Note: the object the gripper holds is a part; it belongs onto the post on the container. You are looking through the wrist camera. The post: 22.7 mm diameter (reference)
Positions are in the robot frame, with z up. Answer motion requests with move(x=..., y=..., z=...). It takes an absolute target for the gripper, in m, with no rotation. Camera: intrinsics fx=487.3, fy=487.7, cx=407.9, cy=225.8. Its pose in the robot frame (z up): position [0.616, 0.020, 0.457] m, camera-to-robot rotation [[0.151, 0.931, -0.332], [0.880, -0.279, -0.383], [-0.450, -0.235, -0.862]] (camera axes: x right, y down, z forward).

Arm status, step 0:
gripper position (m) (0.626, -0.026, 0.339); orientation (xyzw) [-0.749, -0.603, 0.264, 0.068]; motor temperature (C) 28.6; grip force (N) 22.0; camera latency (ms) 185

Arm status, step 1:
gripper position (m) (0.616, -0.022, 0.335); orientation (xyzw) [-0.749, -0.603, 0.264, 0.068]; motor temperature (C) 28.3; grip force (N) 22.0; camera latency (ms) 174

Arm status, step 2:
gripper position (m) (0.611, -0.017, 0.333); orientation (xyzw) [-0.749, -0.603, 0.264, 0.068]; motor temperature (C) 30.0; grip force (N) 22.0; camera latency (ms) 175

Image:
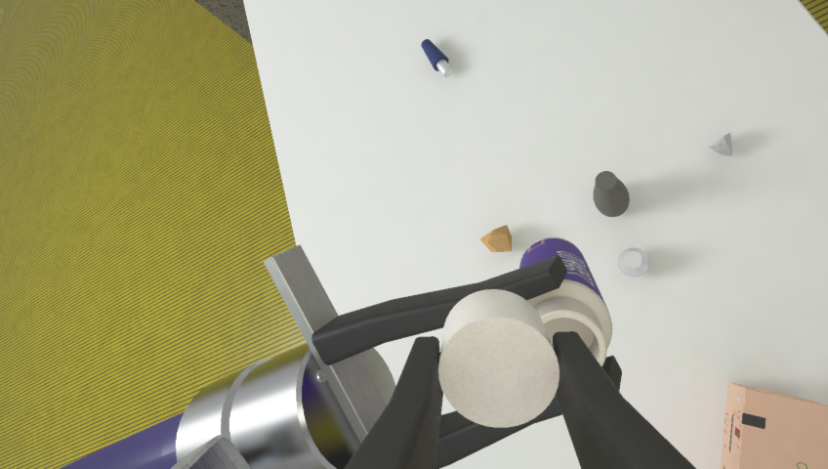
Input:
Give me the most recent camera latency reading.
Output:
175 ms
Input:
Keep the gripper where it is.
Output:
move(x=0.611, y=-0.017, z=0.333)
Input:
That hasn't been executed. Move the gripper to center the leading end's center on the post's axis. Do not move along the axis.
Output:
move(x=0.621, y=-0.001, z=0.326)
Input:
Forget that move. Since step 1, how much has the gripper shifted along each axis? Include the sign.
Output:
(-0.005, 0.005, -0.002)
